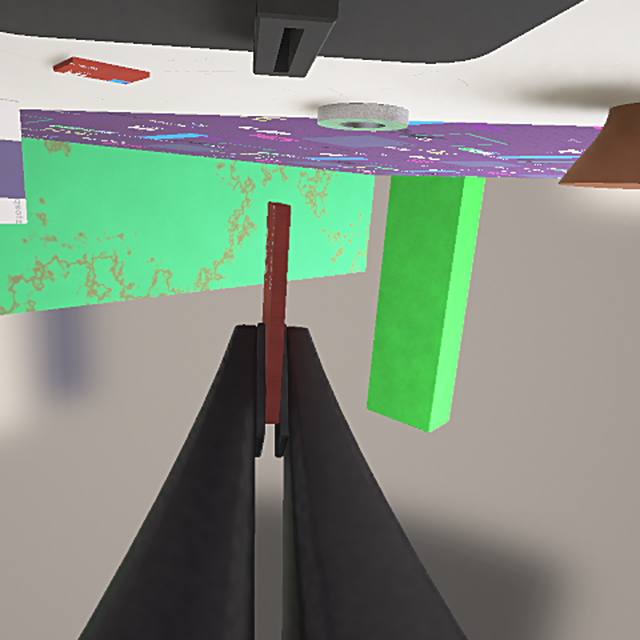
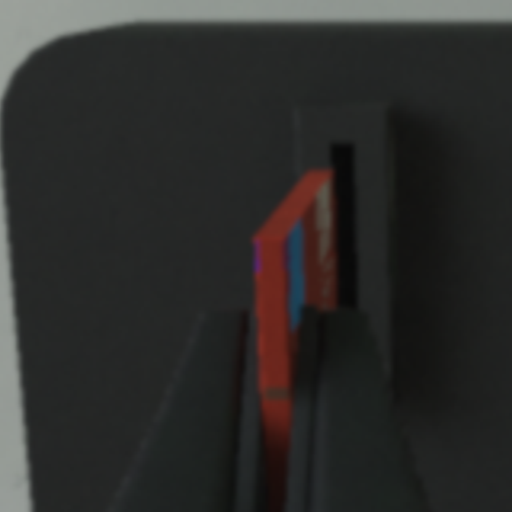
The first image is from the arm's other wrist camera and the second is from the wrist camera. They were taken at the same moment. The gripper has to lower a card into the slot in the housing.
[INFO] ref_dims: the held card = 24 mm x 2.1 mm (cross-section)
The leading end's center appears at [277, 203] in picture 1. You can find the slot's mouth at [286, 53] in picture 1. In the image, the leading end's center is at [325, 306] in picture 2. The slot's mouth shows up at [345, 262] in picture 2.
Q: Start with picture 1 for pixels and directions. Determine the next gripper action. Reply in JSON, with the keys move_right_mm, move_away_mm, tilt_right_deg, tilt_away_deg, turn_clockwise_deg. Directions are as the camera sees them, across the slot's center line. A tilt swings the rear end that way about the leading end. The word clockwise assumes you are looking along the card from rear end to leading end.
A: {"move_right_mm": 0.1, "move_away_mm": -0.2, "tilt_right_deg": 0, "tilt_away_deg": 0, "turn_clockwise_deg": 0}
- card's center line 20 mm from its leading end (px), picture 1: [271, 326]
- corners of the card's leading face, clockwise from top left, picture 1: [267, 201], [279, 202], [291, 205], [275, 204]
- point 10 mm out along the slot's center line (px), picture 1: [282, 127]
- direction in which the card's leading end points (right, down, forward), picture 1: [0.05, -0.97, -0.25]
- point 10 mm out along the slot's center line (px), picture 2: [336, 282]
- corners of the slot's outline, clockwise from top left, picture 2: [329, 141], [354, 141], [360, 378], [336, 378]
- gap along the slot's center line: 21.1 mm
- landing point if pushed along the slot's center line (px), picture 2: [346, 261]
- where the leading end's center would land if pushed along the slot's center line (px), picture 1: [285, 54]
